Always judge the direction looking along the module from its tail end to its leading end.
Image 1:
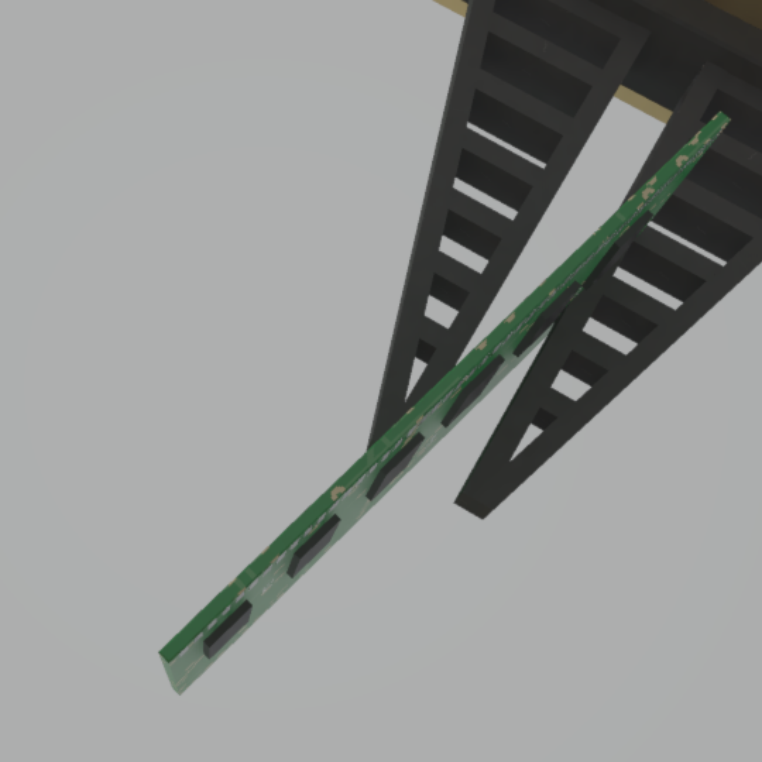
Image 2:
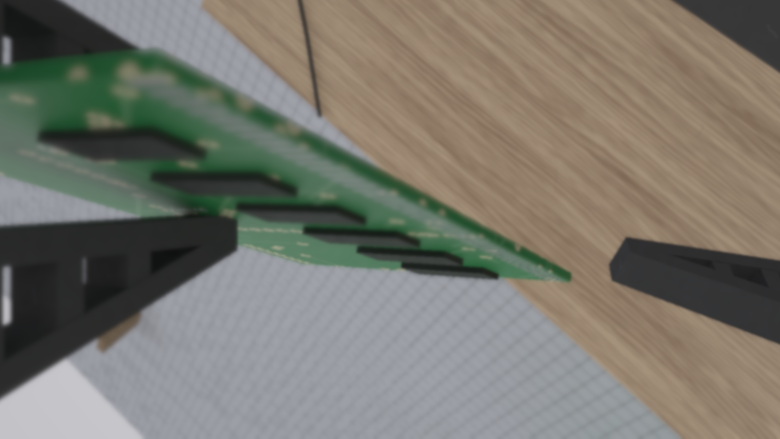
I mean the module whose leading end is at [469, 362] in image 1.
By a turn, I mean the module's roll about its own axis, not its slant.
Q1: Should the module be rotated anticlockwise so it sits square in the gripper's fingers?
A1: No
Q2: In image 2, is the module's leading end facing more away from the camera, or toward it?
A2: Toward
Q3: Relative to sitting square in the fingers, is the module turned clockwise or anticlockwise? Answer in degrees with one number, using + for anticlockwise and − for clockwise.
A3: 15
